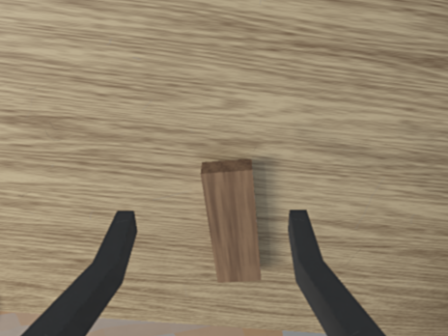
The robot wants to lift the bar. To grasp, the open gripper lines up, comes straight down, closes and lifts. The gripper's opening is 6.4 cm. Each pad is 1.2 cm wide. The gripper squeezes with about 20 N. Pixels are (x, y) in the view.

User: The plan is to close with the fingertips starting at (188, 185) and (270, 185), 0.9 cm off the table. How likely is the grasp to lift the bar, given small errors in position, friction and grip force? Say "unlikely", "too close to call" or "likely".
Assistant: likely
